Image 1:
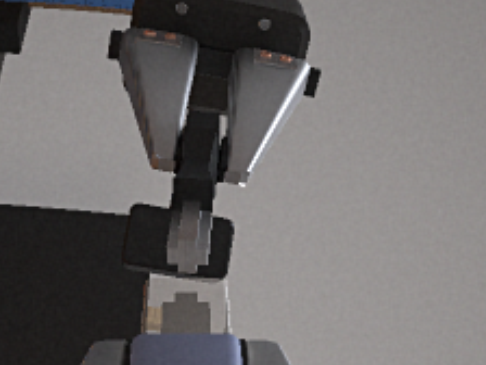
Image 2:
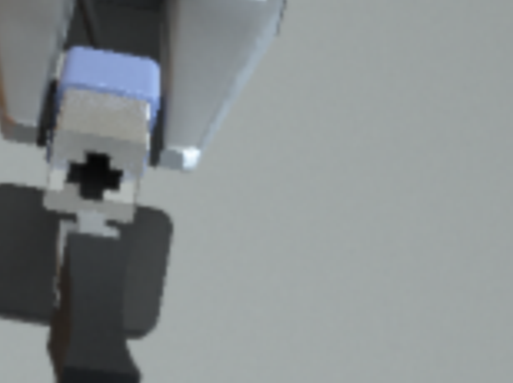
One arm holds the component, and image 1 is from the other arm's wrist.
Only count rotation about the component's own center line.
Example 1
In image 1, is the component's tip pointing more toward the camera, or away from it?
toward

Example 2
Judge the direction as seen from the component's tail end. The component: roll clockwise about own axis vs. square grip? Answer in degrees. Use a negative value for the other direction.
9.8

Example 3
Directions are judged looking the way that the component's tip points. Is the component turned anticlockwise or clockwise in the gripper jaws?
clockwise

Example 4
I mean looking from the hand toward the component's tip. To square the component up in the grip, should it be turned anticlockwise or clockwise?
anticlockwise
